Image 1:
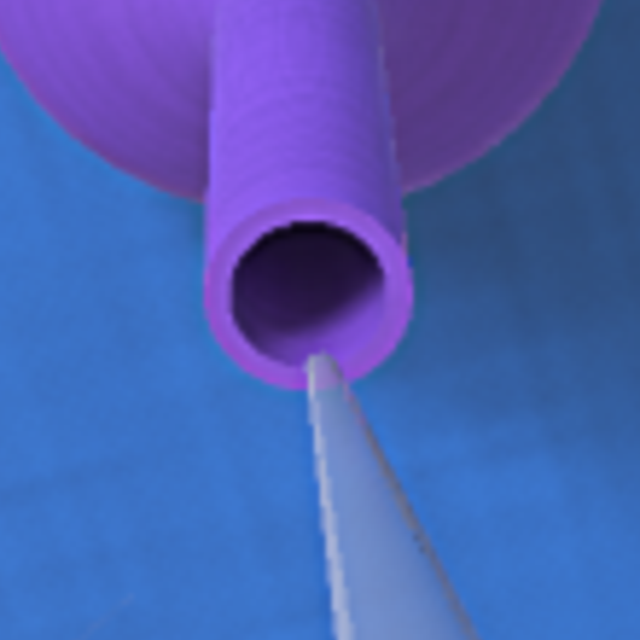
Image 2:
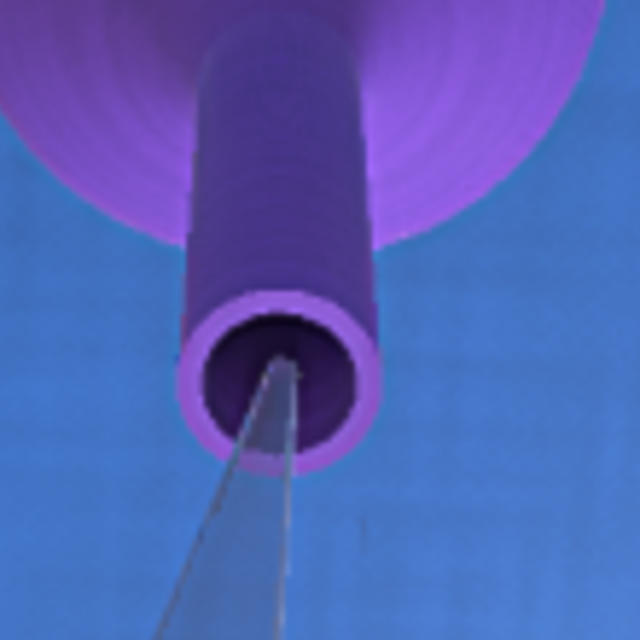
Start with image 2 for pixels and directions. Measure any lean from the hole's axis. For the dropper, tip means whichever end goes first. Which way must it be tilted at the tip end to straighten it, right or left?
left
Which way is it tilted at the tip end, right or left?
right
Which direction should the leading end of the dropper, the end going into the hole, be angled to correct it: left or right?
left
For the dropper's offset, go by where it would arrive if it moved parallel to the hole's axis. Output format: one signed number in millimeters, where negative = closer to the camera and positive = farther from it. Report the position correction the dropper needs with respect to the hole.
3
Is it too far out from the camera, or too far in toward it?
Too far in toward the camera, 3 mm.
